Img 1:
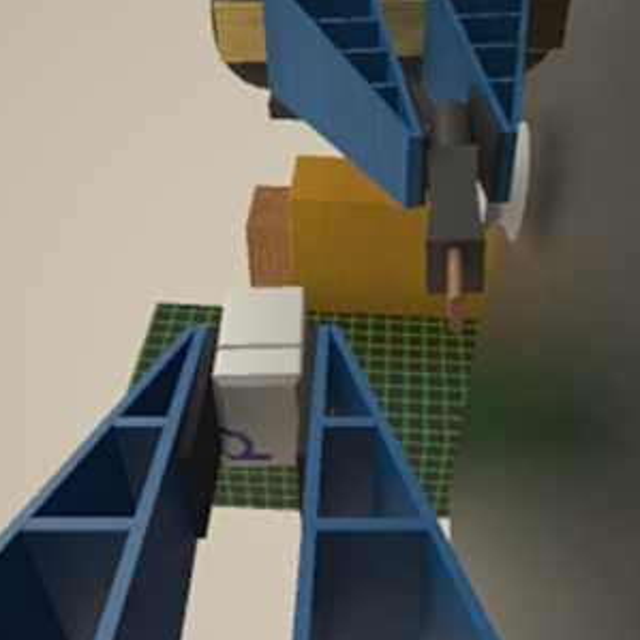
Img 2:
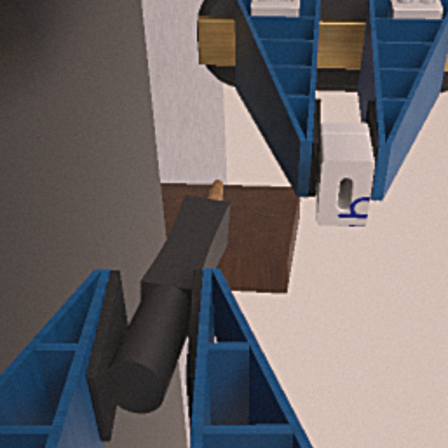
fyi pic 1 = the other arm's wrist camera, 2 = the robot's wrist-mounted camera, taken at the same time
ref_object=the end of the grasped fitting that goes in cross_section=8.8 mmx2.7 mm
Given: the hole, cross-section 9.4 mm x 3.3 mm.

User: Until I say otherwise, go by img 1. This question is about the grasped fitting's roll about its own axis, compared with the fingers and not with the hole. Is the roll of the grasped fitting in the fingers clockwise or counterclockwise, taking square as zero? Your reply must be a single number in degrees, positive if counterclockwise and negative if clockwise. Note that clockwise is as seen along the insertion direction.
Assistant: -4.9
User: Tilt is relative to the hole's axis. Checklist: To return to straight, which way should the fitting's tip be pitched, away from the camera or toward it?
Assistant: The tip should be pitched 2.8° toward the camera.
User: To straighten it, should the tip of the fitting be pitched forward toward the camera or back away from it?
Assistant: The tip should be pitched forward toward the camera.
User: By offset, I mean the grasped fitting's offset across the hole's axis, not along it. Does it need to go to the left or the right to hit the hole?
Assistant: left
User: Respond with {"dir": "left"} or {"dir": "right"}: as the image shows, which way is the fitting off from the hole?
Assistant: {"dir": "right"}
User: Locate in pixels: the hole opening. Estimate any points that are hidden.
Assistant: (270, 334)
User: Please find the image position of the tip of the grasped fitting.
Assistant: (456, 314)
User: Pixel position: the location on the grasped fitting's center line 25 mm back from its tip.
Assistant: (454, 237)
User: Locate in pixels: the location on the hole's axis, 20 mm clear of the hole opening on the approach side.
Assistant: (275, 272)
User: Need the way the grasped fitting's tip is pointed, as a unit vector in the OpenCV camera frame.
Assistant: [-0.06, 0.70, -0.71]
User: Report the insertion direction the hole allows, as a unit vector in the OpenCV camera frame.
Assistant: [0.04, 0.66, -0.75]
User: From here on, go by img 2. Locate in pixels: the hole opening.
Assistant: (344, 194)
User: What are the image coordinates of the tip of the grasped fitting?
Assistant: (217, 194)
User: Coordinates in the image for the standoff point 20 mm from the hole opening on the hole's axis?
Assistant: (348, 237)
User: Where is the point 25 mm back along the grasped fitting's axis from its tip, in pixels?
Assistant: (196, 242)
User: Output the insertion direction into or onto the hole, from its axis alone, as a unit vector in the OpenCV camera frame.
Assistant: [0.09, -0.66, 0.75]
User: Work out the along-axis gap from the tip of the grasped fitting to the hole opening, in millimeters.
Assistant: 3
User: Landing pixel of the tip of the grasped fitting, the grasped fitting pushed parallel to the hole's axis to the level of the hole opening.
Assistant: (218, 188)
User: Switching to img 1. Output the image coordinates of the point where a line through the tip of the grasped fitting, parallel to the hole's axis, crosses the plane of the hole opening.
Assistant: (458, 325)
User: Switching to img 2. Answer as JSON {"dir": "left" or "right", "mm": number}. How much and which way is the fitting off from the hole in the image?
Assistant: {"dir": "left", "mm": 33}
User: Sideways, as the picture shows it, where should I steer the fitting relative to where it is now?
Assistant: Further right
